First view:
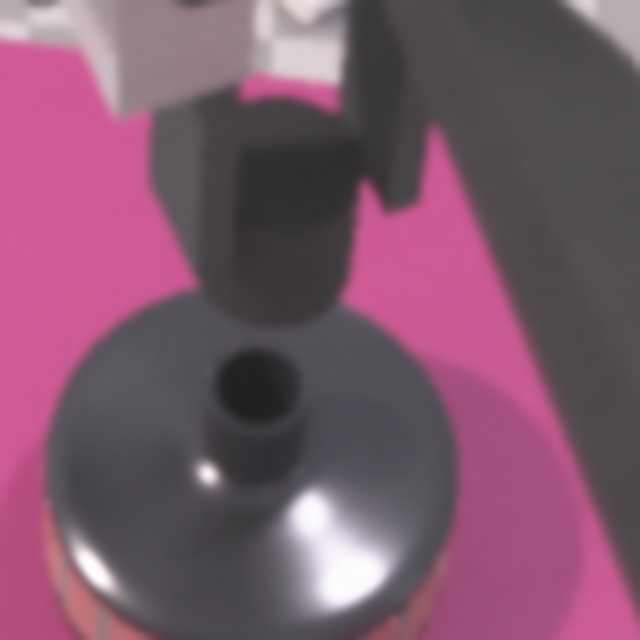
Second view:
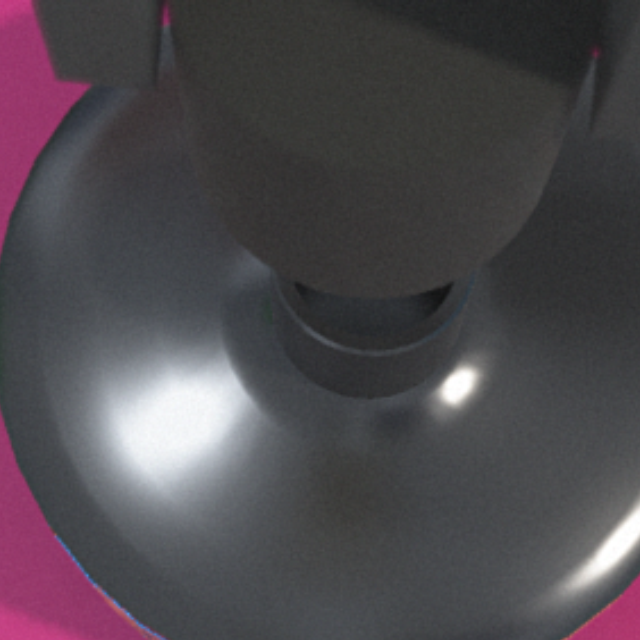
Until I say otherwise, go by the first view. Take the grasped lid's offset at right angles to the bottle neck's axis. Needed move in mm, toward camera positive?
1.3 mm

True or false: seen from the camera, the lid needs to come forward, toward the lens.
True

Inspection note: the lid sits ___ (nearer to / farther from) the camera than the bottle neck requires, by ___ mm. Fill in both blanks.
Farther from, 1.3 mm
